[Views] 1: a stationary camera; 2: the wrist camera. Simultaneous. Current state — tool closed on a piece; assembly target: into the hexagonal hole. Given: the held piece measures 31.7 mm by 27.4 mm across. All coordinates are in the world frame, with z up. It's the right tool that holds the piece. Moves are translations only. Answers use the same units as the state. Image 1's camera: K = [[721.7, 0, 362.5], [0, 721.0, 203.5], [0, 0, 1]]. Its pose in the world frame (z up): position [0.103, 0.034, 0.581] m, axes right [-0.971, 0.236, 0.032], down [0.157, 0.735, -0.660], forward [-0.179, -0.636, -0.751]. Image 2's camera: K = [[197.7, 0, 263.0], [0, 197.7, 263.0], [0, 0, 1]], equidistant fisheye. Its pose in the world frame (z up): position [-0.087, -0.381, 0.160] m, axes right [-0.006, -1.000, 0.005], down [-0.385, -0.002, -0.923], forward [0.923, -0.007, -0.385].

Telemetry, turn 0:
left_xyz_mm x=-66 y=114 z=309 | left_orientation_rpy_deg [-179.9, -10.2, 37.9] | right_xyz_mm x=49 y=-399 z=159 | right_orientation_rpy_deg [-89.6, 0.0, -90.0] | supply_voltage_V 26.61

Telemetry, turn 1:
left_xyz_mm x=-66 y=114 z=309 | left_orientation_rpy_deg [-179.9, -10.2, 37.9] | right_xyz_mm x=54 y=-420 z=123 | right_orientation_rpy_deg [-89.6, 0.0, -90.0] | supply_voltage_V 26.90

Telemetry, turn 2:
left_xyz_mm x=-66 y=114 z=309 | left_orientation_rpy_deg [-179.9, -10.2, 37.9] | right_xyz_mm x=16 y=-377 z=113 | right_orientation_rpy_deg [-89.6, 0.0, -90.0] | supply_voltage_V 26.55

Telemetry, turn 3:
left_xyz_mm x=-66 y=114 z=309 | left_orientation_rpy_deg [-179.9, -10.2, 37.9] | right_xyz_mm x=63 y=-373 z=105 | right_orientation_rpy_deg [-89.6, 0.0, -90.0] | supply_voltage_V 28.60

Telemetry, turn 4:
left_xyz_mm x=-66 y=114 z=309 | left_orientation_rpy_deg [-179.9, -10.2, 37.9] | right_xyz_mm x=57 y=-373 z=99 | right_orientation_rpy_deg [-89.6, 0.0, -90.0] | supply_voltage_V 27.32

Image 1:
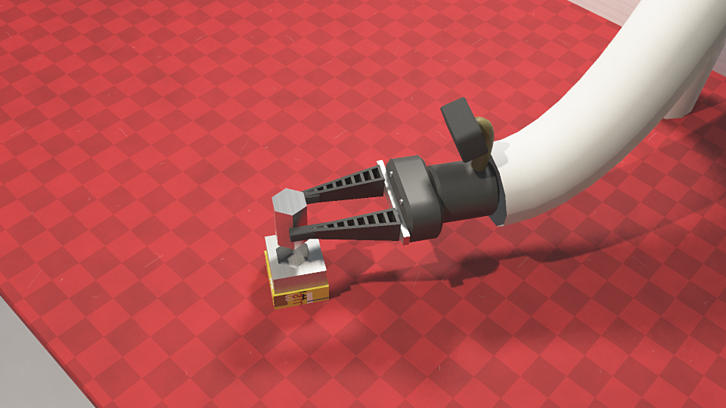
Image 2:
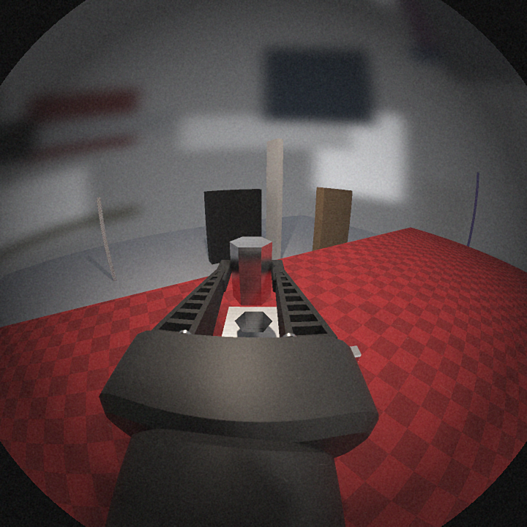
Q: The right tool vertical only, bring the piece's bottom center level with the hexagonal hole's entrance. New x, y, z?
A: x=57 y=-373 z=72
